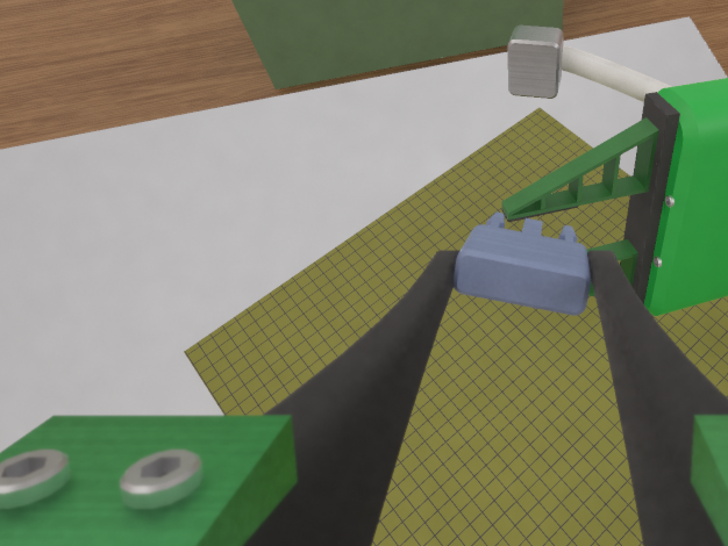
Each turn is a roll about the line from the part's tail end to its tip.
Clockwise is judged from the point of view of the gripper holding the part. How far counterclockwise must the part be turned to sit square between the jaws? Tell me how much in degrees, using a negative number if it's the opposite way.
+11
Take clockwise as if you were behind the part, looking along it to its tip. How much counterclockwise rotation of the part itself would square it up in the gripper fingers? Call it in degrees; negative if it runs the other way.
+11
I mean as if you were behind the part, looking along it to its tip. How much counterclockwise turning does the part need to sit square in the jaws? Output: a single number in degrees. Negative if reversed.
+11
